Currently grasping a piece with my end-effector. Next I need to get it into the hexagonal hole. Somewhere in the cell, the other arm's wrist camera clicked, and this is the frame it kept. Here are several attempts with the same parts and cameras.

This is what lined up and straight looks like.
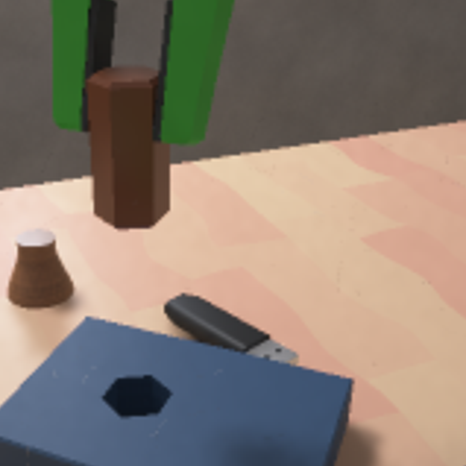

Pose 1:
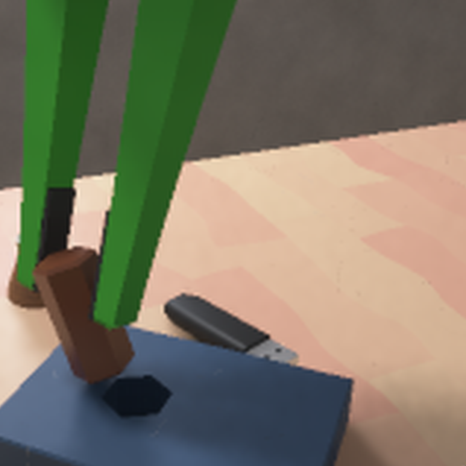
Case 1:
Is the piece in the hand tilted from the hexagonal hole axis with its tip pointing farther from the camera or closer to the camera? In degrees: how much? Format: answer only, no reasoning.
Closer, 9.9 degrees
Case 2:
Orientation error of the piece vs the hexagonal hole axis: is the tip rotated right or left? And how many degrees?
Right, 17.0 degrees

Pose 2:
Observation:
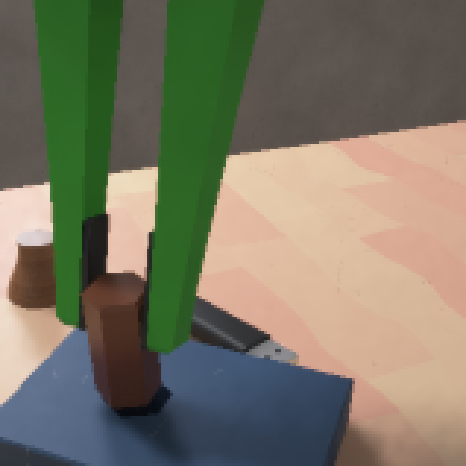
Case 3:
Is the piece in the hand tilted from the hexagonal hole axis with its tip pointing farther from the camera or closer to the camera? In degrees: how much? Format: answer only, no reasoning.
Farther, 6.2 degrees
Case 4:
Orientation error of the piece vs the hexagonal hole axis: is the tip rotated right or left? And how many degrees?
Right, 3.3 degrees

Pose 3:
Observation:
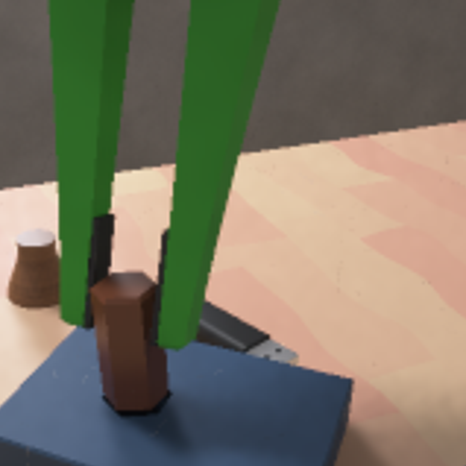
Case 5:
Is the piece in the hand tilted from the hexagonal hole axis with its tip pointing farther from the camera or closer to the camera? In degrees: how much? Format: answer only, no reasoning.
Closer, 1.1 degrees
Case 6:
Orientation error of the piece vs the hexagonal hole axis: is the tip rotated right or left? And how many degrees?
Right, 3.5 degrees

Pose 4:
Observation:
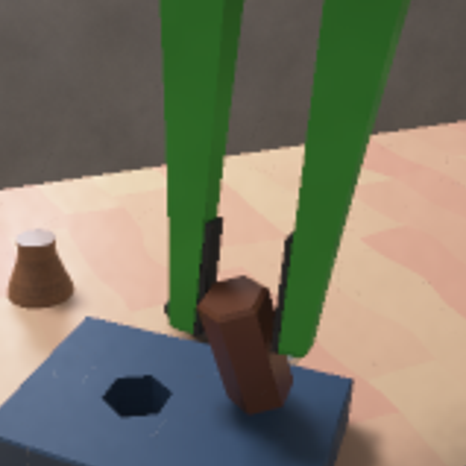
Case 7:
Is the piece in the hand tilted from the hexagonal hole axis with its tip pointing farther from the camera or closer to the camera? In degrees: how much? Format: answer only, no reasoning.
Farther, 7.5 degrees
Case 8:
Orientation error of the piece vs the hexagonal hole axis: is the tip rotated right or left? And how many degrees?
Right, 15.6 degrees
